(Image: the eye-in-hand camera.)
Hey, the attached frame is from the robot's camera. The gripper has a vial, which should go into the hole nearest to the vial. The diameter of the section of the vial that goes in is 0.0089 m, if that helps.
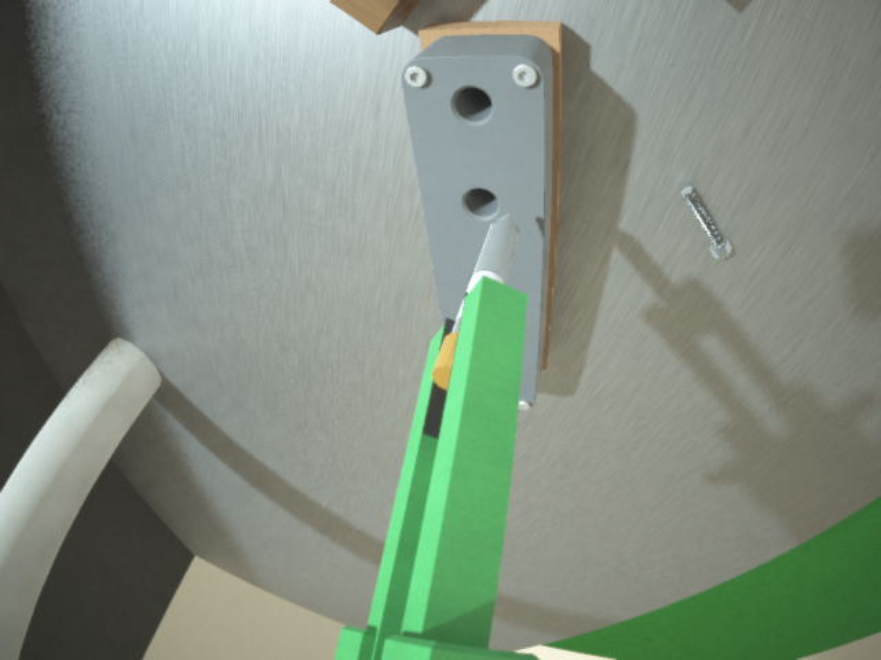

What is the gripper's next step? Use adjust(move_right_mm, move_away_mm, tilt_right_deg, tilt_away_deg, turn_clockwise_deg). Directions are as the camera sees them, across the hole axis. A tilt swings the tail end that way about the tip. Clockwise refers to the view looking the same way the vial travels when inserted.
adjust(-9.7, 6.5, 1, -2, 0)

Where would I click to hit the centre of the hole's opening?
x=480, y=204

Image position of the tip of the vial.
x=509, y=216

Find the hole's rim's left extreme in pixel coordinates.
x=464, y=199

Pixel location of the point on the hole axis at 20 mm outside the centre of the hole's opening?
x=467, y=240

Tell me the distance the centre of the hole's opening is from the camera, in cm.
15.9 cm

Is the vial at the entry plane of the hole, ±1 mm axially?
no

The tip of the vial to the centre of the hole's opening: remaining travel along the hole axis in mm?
10 mm

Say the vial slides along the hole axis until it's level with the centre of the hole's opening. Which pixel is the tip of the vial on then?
x=514, y=198

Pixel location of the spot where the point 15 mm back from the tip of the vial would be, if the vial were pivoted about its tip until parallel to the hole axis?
x=500, y=245
